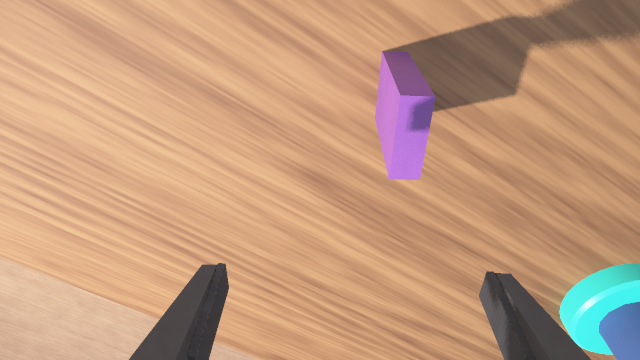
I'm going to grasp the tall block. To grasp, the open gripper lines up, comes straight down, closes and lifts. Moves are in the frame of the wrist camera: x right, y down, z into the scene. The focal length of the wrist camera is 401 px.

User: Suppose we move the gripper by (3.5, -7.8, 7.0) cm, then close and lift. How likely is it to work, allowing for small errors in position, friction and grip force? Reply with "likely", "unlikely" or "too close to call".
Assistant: likely

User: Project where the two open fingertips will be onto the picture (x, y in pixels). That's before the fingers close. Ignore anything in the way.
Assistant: (333, 78) and (496, 82)

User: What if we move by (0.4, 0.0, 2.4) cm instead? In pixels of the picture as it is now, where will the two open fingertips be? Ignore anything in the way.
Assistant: (254, 259) and (467, 266)

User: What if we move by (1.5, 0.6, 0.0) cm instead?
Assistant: (276, 295) and (530, 303)

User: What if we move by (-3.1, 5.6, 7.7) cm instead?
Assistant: (200, 350) and (356, 355)

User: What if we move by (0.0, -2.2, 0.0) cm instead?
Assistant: (227, 204) and (482, 211)

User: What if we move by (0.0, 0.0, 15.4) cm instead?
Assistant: (278, 222) and (391, 225)

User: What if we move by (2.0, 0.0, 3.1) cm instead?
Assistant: (297, 255) and (500, 262)

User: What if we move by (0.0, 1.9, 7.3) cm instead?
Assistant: (261, 279) and (421, 284)
